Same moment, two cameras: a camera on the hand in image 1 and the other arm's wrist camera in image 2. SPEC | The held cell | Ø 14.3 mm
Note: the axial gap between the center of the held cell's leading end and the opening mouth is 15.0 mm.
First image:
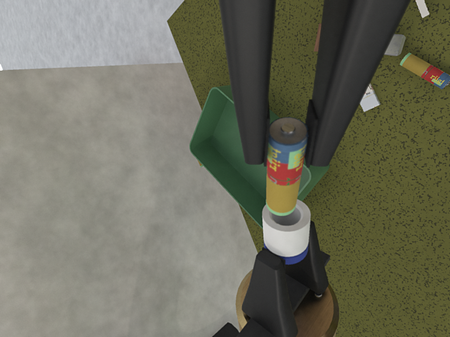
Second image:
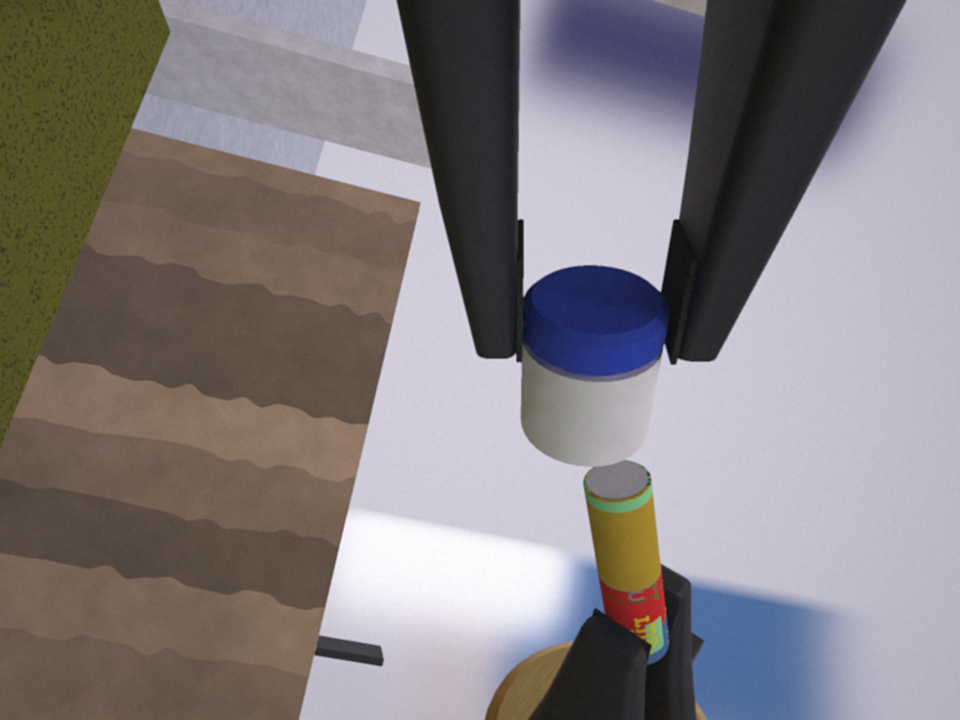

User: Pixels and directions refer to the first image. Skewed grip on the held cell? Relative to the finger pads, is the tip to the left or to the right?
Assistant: Right

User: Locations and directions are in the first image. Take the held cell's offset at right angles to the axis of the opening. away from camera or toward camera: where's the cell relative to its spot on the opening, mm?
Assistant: toward camera, 7.7 mm

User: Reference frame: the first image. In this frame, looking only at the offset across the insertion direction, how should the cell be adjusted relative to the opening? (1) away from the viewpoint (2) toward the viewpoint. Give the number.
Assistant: 1

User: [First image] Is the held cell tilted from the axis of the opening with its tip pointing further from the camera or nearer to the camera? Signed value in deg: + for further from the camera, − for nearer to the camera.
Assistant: 15

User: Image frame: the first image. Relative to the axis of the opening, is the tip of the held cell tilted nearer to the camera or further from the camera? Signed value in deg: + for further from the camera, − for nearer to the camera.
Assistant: 15
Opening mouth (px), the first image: (286, 213)
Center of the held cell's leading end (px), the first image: (280, 203)
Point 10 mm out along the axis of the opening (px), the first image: (286, 199)
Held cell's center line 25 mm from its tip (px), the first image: (283, 172)
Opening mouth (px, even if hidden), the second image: (583, 419)
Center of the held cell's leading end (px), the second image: (616, 478)
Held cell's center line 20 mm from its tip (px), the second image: (626, 549)
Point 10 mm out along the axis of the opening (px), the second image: (580, 454)
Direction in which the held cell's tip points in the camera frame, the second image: [-0.20, -0.88, -0.43]
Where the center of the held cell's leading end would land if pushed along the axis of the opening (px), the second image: (624, 427)
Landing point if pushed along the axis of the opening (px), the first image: (281, 224)
